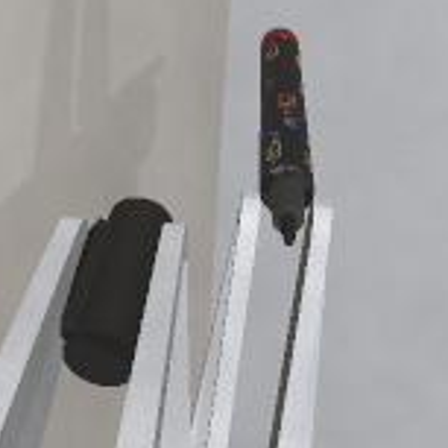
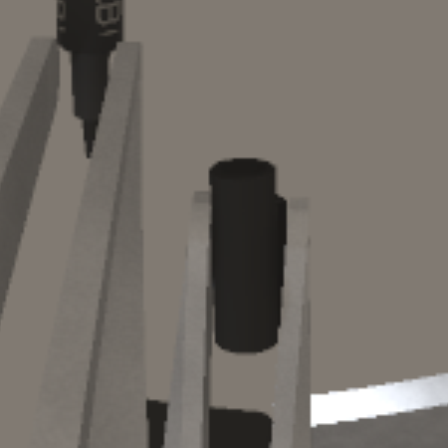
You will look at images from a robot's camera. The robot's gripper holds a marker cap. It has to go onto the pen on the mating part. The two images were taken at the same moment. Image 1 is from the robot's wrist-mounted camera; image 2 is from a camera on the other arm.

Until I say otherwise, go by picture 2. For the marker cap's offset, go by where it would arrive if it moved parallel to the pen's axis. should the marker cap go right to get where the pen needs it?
no
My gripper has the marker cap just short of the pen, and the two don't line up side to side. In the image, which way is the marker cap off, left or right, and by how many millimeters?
Right, 27.2 mm
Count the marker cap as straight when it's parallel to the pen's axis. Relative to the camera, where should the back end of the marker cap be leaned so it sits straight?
Away from the camera
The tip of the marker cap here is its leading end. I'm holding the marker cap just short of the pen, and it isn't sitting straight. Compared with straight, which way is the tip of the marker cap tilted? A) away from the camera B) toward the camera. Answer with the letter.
A
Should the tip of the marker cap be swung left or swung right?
It should be swung right.
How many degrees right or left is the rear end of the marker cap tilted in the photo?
3° right.
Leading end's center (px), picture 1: [141, 223]
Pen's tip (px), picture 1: [289, 241]
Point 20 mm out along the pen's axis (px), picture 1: [291, 296]
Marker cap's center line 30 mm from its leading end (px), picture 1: [107, 335]
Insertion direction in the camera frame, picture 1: [-0.03, -0.27, 0.96]
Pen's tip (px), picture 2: [91, 156]
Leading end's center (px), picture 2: [243, 167]
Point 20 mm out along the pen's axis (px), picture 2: [94, 246]
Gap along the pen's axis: 1.3 mm
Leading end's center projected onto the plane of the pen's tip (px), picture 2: [243, 161]
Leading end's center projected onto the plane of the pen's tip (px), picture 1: [142, 219]
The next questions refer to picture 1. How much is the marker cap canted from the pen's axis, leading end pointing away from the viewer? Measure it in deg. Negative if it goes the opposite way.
-11
